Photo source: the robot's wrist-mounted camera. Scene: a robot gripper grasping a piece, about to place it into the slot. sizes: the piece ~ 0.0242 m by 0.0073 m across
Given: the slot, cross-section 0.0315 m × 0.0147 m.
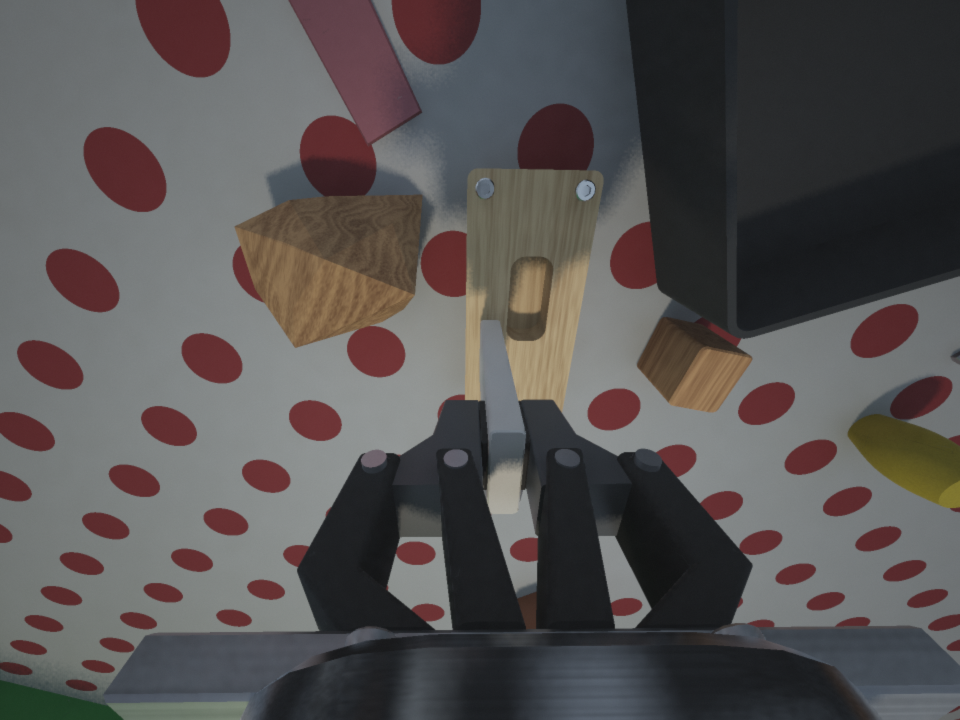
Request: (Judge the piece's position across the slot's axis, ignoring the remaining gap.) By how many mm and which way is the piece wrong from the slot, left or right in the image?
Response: 18.5 mm left
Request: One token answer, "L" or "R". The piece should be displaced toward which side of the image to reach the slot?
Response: R
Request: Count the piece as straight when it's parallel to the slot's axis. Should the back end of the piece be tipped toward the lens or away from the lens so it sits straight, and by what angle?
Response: Away from the lens, 2°
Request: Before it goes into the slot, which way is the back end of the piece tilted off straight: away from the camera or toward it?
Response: The back end is tilted 2° toward the camera.
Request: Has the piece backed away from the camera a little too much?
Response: Yes
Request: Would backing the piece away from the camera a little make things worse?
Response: Yes
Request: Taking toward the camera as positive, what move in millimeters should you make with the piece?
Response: 13.8 mm
